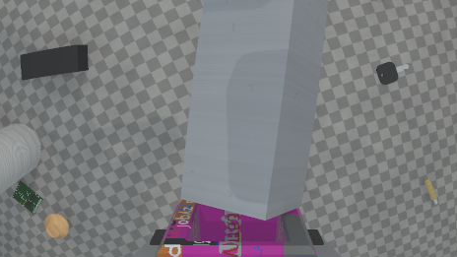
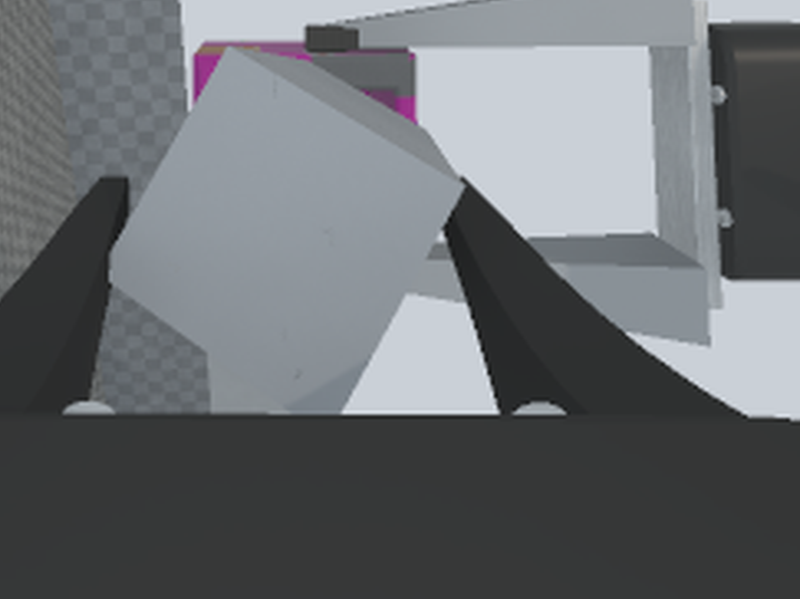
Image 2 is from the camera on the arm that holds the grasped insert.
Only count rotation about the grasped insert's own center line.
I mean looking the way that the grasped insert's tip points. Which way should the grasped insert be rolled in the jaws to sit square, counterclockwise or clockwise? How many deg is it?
Counterclockwise, 31°
